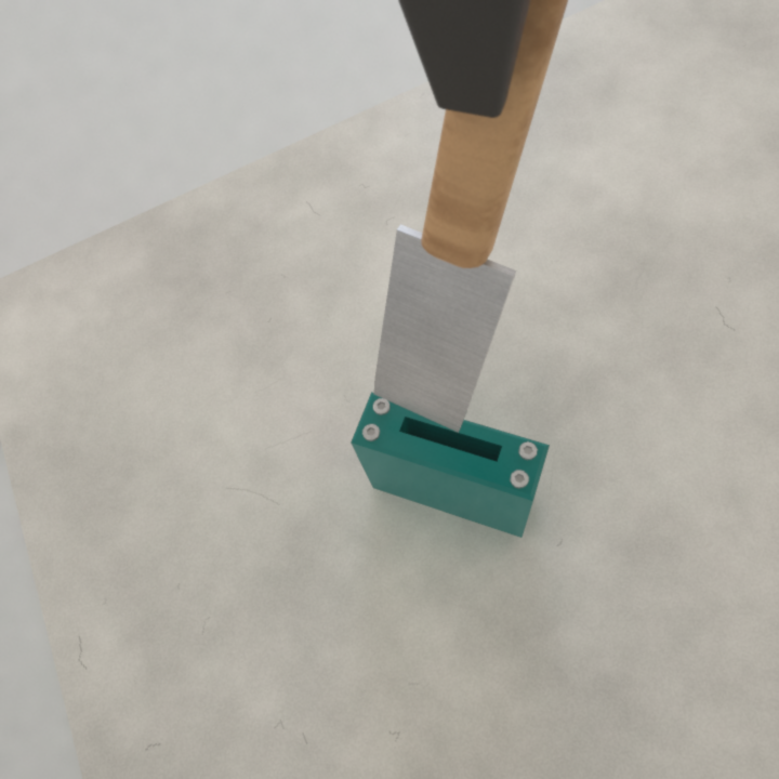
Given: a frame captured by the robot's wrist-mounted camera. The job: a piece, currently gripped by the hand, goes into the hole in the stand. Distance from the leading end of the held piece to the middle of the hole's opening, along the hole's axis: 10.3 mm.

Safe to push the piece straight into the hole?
No. Swing the piece's back end 14° left and 11° to the near side, pivoting on its tip. Twist it 5° counterclockwise, as seen from its back end. Shift the piece 0.009 m right and 0.006 m to the near side. Then guide it straight in.
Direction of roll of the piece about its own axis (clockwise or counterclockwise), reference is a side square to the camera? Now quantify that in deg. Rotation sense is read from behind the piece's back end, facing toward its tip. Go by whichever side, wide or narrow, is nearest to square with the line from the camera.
13° clockwise
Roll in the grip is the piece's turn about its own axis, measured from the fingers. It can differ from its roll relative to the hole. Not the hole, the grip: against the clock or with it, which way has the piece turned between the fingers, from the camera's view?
with
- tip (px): (416, 411)
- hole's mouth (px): (449, 438)
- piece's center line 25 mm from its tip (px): (429, 357)
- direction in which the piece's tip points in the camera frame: [-0.11, 0.60, 0.80]
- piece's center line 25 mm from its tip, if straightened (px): (408, 374)
